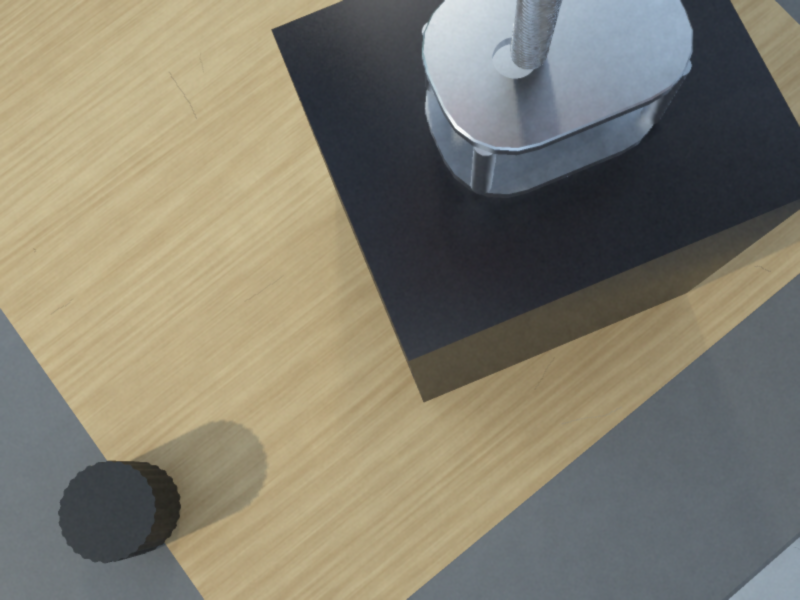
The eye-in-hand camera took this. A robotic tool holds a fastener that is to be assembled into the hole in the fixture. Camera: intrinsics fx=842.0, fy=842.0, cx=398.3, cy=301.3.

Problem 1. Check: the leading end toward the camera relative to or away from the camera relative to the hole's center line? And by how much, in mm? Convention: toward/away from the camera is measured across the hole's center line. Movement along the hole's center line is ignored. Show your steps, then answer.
Leading end at [528, 52], hole at [514, 57]
Gap along the axis ≈ 1.5 mm
Pushed straight in, it lands at [528, 55]
Its miss has a component of 3.9 px away from the camera
Scale that way ≈ 4.44 px/mm
Offset = 3.9 / 4.44 = 0.9 mm
So: Away, 0.9 mm

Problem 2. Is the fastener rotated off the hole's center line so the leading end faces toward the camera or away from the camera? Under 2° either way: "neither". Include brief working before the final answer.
If it were straight, the fastener would be seen about 28° from end-on
It's seen about 21° from end-on
Its top leans 28 - 21 = 7° toward the camera, so its leading end points away from the camera
So: Away

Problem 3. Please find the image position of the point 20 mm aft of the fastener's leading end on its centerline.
[536, 12]

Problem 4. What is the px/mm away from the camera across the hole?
4.4

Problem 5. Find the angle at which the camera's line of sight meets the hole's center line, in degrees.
28°

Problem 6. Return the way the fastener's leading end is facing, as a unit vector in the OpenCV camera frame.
[0.08, 0.07, 0.99]

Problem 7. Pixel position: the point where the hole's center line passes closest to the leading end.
[515, 54]
